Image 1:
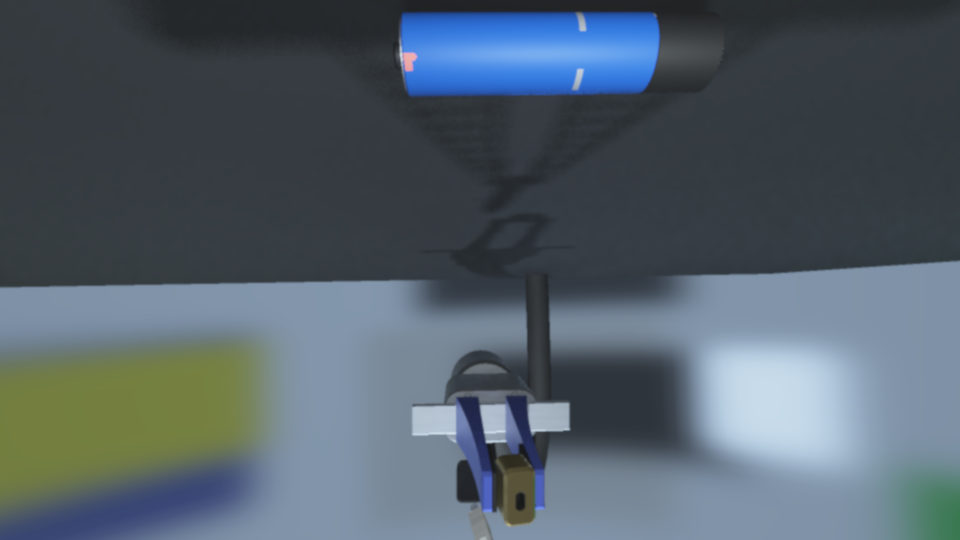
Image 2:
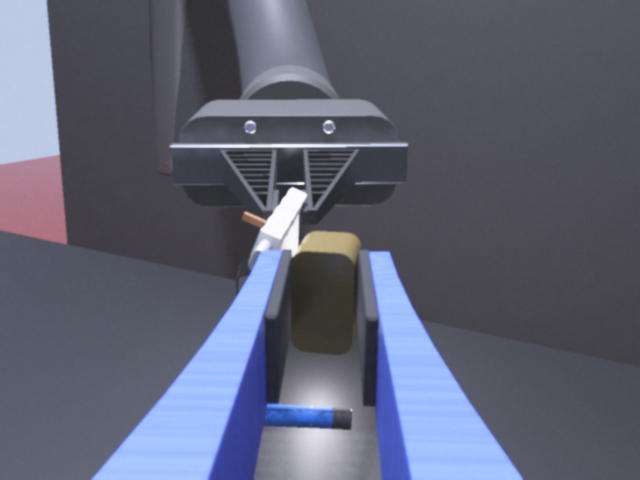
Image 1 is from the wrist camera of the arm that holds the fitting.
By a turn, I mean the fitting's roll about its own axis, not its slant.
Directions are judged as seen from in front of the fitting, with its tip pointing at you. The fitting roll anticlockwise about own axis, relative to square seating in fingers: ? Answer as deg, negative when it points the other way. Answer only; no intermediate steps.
-22
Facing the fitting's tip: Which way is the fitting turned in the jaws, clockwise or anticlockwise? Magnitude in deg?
22° clockwise
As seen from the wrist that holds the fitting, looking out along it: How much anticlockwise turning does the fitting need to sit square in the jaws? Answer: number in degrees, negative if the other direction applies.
-22
